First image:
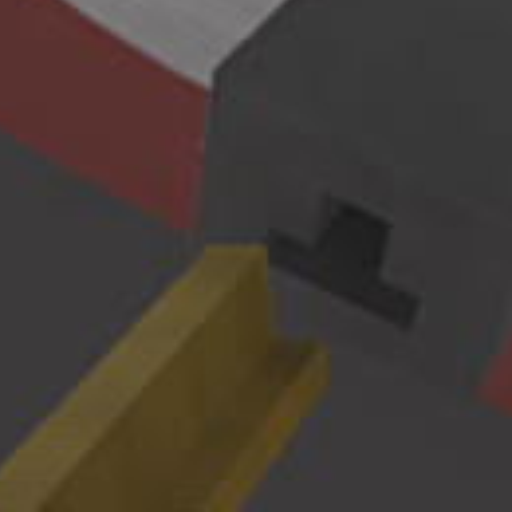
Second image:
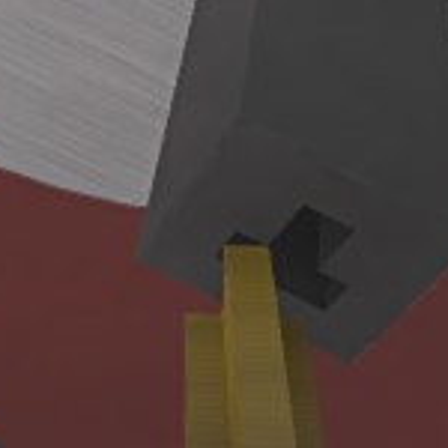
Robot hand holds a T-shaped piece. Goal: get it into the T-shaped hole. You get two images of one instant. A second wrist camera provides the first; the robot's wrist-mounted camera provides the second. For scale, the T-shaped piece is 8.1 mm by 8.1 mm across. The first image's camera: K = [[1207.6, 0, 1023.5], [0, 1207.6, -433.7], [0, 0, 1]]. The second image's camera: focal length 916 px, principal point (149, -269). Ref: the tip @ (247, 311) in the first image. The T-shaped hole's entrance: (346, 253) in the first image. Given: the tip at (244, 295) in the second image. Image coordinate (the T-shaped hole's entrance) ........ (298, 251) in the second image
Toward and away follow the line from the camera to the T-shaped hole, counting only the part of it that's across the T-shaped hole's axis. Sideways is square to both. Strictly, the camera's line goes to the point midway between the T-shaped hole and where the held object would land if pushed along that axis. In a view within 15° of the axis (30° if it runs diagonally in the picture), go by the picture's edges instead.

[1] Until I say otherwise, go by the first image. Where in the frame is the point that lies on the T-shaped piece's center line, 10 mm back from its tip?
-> (99, 488)
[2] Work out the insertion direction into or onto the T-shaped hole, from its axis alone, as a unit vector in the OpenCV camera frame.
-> [0.20, -0.42, 0.88]
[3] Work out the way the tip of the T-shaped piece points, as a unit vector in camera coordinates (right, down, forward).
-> [0.03, -0.18, 0.98]
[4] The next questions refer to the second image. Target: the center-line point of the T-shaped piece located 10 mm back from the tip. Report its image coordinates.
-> (257, 429)
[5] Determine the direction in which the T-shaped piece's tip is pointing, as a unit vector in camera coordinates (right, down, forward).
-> [0.03, -0.18, 0.98]
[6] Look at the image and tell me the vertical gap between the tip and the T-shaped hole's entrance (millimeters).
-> 3.4
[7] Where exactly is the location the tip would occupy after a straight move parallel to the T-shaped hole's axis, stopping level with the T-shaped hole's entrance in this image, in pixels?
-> (250, 250)
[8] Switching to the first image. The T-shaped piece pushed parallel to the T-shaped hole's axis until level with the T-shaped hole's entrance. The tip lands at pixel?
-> (295, 251)
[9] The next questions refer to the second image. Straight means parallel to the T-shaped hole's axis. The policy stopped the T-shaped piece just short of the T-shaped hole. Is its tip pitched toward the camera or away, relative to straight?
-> Its tip is pitched away from the camera.
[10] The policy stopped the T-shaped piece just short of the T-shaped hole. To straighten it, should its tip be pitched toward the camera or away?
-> Its tip should be pitched toward the camera.
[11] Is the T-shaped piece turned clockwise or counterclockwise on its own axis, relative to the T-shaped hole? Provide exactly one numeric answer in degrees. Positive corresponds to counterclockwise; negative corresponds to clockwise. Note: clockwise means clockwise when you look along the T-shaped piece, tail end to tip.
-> 23.9
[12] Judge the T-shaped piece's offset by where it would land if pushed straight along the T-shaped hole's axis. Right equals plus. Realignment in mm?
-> 3.4 mm
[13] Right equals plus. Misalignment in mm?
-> -3.4 mm
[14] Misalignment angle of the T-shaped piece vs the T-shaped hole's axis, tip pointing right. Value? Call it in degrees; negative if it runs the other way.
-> -9.8
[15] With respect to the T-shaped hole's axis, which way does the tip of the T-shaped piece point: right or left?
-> Left
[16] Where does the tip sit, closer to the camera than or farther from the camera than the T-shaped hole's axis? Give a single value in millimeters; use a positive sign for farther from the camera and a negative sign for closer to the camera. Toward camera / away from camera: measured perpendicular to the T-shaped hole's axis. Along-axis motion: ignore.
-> 0.9
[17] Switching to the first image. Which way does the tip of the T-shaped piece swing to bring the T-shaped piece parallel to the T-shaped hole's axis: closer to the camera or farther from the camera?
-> Closer
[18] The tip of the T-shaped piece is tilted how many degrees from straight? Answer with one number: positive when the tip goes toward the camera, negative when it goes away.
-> -18.2°
